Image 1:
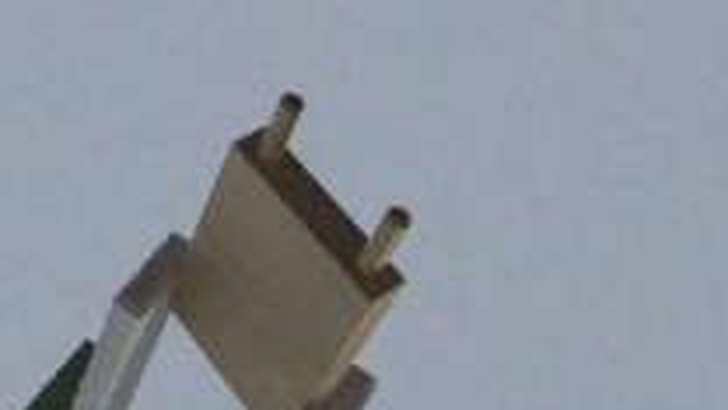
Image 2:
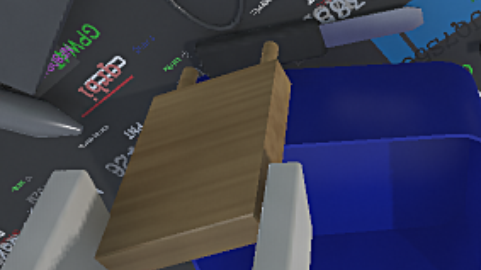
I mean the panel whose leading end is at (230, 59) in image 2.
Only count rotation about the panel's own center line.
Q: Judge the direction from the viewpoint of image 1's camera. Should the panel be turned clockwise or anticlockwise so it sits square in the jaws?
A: anticlockwise
